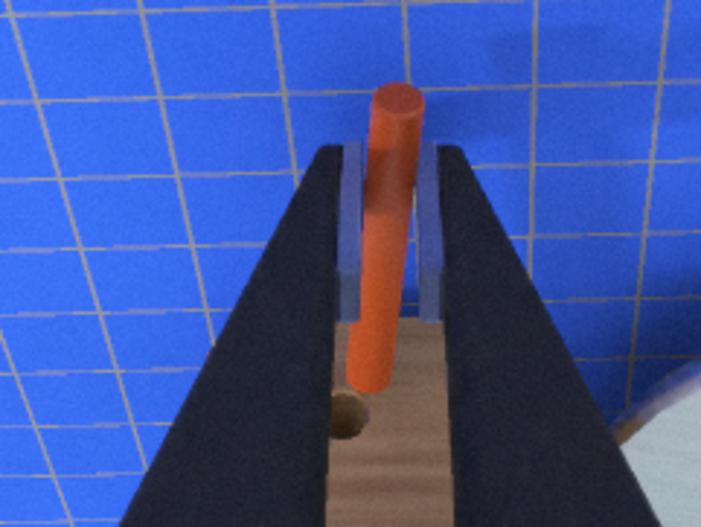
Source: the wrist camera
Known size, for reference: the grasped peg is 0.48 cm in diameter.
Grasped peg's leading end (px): [368, 376]
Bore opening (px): [342, 414]
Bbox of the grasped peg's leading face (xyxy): [345, 356, 390, 395]
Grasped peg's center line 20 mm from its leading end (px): [382, 245]
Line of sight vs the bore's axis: 29°
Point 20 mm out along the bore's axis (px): [338, 303]
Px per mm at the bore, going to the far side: 9.0
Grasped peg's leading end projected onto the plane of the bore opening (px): [368, 385]
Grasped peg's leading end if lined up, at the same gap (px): [341, 404]

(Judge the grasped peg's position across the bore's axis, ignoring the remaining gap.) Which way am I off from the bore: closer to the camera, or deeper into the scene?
Deeper into the scene.

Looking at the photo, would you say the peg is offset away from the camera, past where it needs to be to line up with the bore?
Yes

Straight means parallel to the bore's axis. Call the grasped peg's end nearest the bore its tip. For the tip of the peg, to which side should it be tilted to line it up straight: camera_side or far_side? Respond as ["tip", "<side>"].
["tip", "far_side"]

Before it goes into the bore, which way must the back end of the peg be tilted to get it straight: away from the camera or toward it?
The back end must be tilted 6° toward the camera.

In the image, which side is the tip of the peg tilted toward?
Left
